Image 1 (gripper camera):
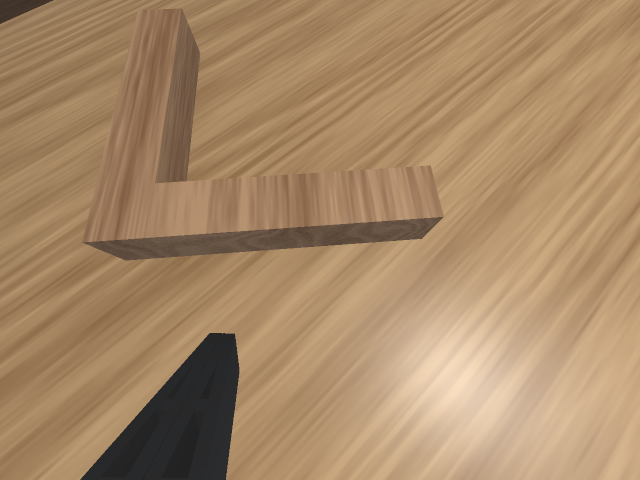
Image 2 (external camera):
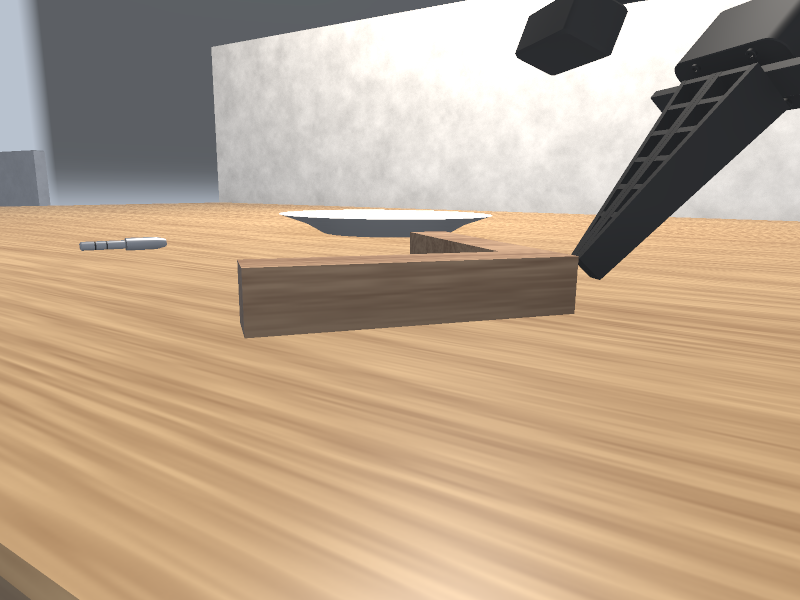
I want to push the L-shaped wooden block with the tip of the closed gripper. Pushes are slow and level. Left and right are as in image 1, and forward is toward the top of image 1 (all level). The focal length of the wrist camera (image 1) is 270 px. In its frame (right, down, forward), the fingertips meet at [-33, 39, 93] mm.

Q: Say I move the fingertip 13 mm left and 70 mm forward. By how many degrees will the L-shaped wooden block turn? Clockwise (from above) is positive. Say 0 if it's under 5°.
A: 0
